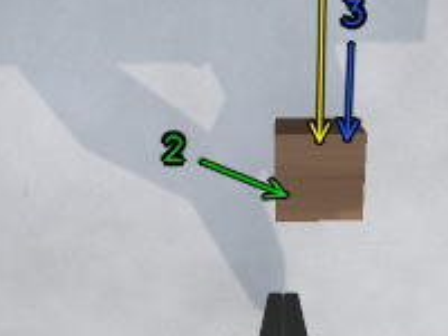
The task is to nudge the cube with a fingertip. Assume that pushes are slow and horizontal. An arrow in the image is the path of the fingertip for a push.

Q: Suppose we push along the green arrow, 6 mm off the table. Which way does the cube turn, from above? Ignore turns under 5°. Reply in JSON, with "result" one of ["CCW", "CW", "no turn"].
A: {"result": "CCW"}
